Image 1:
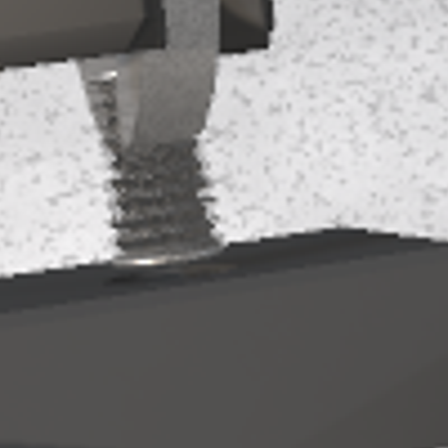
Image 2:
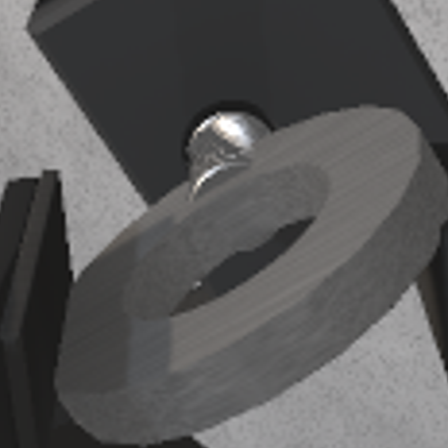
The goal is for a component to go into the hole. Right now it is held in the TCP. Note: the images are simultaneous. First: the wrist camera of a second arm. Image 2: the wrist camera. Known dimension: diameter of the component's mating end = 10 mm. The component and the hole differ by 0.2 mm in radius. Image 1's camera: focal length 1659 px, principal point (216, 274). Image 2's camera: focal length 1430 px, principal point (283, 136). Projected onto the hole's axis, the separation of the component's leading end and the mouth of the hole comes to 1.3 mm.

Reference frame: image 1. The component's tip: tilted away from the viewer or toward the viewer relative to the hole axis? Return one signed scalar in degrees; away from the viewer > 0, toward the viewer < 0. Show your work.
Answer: If it were straight, the component would be seen about 85° from end-on
It's seen about 85° from end-on
Its rear end leans 85 - 85 = 0°
Final answer: 0

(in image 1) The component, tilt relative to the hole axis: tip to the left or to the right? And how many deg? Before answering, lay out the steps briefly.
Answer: Tip at (168, 258)
10 mm back along its center line: (152, 139)
If it were straight, that would be at (152, 139)
The difference has a component of 0.0 px to the right
At about 12.09 px/mm, that's 0.0 / 12.09 = 0.0 mm
Its rear end leans asin(0.0 / 10) = 0° that way
Final answer: 0°
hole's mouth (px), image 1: (170, 274)
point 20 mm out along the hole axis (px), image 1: (139, 33)
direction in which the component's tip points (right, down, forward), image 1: [0.13, 0.99, 0.10]
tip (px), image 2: (232, 152)
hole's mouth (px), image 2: (232, 148)
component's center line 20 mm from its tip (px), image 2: (238, 224)
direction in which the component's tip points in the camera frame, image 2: [-0.06, -0.34, 0.94]
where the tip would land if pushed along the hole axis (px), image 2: (232, 148)
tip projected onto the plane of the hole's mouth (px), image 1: (170, 274)
